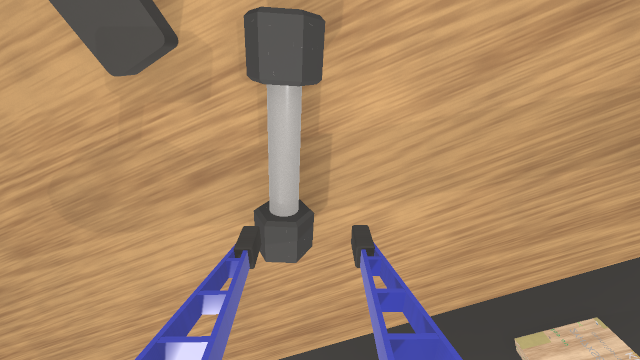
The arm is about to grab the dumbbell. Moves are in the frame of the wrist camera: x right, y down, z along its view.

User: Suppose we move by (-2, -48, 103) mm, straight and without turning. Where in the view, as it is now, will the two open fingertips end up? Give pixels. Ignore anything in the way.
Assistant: (286, 152) and (335, 152)

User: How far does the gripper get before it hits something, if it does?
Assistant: About 84 mm
